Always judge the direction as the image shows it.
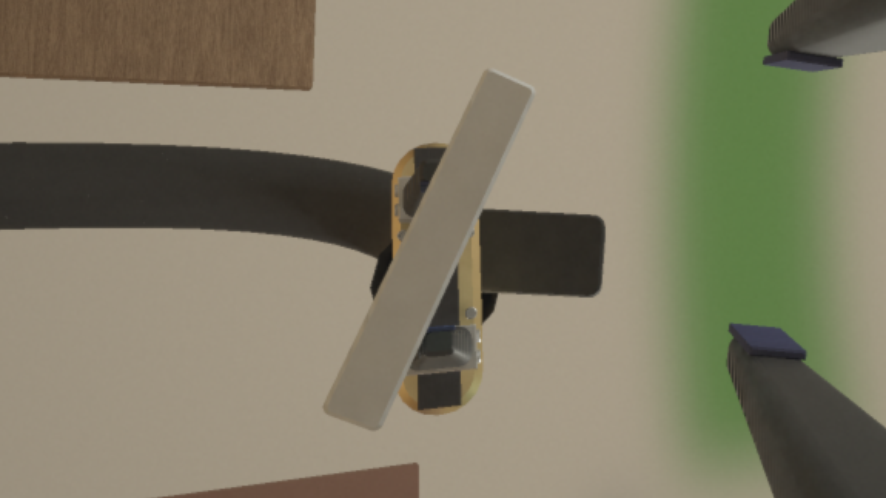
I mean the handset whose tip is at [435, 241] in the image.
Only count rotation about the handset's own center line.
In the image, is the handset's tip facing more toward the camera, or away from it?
toward

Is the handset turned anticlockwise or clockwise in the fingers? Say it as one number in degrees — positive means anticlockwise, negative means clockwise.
-26.1
